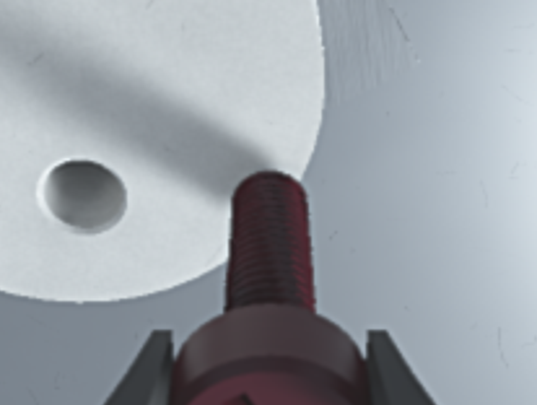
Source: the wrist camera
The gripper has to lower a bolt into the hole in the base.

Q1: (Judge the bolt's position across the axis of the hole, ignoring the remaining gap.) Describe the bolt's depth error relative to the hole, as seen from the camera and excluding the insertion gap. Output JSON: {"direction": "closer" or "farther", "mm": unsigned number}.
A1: {"direction": "closer", "mm": 8.0}
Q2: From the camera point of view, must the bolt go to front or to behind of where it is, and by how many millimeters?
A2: To behind, 8.0 mm
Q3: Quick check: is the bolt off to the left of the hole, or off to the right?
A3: It's off to the right.
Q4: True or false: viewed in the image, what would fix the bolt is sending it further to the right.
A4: False
